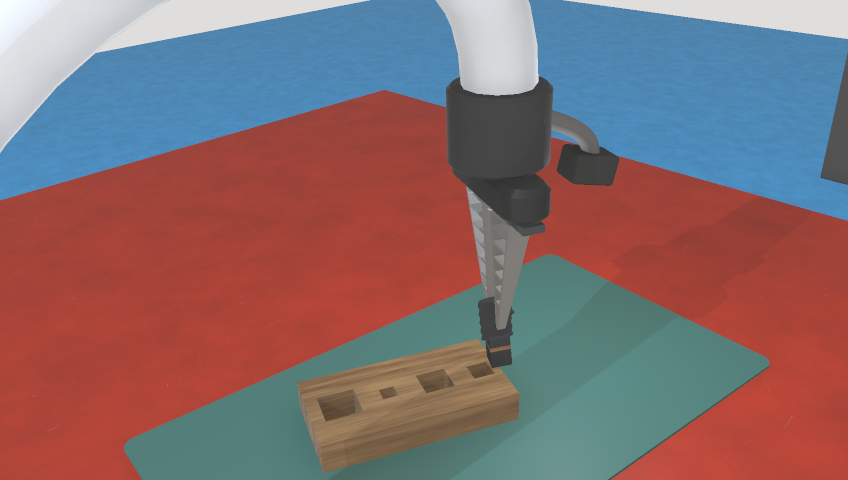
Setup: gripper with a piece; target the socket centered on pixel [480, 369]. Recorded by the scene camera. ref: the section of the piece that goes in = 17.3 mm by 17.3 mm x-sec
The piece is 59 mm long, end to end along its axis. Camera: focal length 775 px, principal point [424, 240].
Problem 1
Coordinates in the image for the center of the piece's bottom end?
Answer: [499, 361]
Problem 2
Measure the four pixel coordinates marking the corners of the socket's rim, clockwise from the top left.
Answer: [466, 365], [485, 360], [494, 372], [474, 377]
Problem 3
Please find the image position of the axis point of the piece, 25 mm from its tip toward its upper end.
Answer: [497, 335]
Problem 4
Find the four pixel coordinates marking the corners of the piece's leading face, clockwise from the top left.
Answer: [487, 357], [506, 354], [511, 364], [492, 368]
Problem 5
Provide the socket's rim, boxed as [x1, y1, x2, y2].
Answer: [466, 360, 494, 377]
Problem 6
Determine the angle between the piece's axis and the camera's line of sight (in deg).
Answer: 57
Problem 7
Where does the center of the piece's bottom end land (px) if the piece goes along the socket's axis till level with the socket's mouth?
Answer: [499, 364]
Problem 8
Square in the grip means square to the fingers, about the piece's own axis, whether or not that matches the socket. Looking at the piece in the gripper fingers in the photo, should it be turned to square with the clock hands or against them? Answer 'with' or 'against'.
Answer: against
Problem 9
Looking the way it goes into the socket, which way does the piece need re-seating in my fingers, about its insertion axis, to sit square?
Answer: Counterclockwise
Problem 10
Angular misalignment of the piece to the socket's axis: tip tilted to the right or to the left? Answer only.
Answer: Right
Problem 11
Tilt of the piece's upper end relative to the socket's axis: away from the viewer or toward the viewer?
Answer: Away
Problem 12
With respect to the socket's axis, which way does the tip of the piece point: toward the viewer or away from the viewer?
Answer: Toward
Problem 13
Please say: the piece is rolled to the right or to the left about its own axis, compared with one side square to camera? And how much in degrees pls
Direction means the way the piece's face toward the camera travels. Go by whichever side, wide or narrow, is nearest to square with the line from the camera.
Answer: 11° right
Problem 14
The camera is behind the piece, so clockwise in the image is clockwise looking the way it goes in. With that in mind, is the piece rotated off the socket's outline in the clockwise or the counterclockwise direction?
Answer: It's rotated off in the clockwise direction.
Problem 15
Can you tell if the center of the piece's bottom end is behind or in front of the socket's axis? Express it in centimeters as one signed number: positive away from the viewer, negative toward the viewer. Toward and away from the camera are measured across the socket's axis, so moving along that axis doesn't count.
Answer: 0.79
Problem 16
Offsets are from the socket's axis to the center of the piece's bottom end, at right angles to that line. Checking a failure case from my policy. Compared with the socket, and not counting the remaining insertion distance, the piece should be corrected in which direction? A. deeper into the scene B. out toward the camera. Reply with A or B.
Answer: B
